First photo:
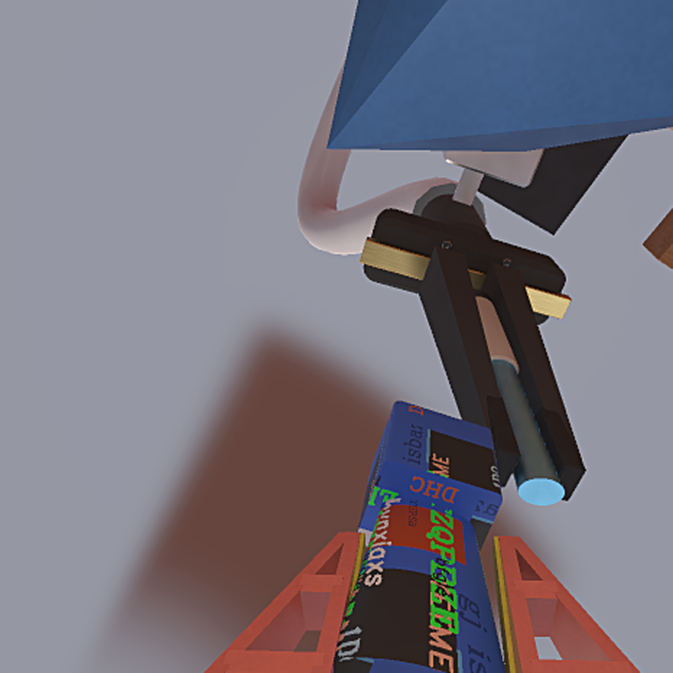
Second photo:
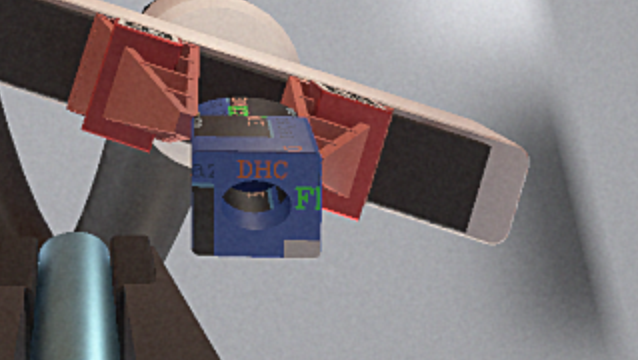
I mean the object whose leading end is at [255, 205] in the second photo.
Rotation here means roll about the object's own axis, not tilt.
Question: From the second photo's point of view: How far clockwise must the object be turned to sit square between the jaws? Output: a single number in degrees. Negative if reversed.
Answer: 18
